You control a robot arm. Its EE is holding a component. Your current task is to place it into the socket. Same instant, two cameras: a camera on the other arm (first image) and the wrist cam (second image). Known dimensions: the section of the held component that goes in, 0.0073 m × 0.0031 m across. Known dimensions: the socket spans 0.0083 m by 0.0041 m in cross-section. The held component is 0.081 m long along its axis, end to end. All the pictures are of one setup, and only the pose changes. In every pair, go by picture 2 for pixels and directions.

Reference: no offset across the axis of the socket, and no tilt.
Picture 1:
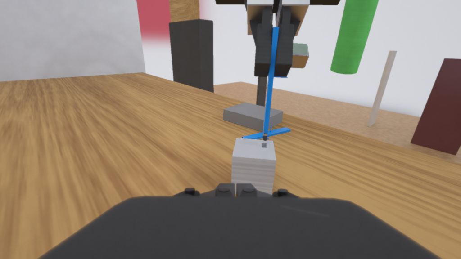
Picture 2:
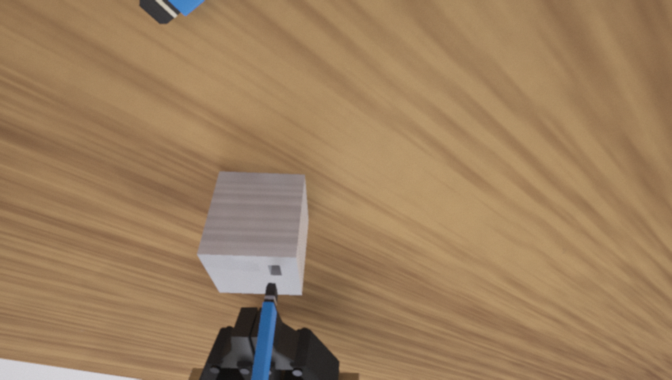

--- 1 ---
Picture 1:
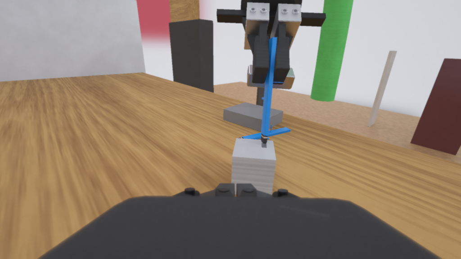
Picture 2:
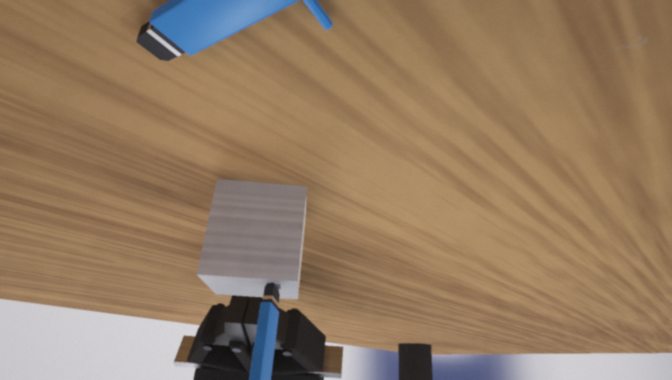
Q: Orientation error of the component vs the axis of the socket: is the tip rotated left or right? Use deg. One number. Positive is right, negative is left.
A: +1
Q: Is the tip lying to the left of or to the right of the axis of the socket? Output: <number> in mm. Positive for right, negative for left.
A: -0.6
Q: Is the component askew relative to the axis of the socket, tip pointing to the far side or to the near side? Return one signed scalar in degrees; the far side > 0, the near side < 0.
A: +10
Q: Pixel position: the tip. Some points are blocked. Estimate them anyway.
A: [273, 286]
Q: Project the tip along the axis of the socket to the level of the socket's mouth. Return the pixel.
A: [273, 284]

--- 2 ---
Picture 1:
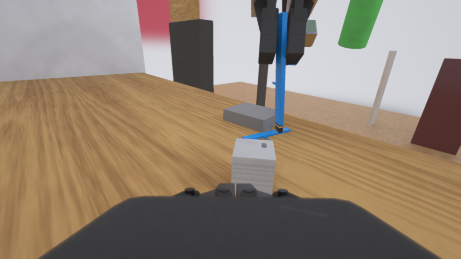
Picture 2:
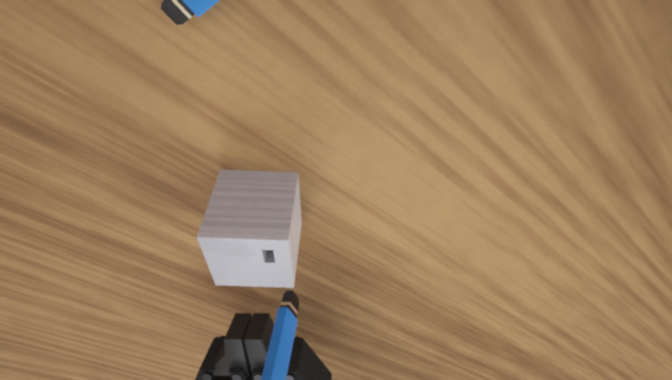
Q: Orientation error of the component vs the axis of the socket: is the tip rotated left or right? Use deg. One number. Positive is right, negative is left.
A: +5
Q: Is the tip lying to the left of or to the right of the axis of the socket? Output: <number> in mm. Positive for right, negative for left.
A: +10.4
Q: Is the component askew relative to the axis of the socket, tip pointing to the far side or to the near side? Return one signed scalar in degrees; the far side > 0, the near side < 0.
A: -2
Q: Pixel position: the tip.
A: [292, 294]
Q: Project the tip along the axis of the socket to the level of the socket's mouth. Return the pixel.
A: [296, 260]

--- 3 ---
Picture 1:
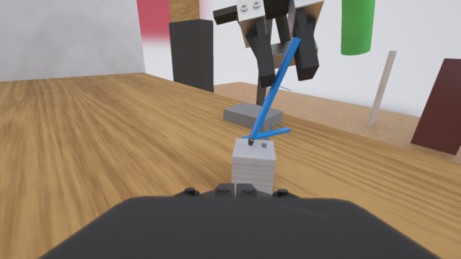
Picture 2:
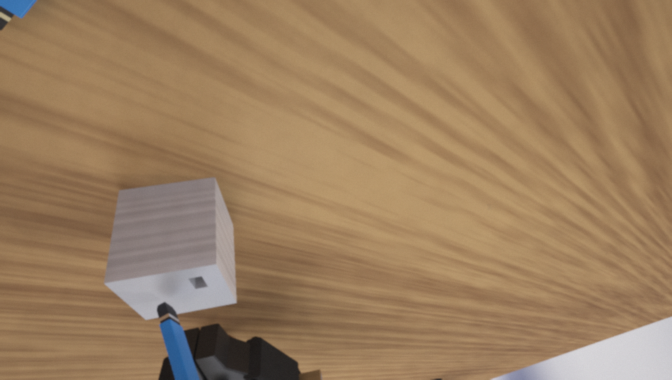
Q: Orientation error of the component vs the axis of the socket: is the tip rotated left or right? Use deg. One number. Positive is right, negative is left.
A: -17
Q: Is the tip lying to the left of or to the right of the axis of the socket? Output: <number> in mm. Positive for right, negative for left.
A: -9.7
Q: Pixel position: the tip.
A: [165, 306]
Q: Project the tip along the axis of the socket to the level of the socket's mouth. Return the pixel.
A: [165, 296]
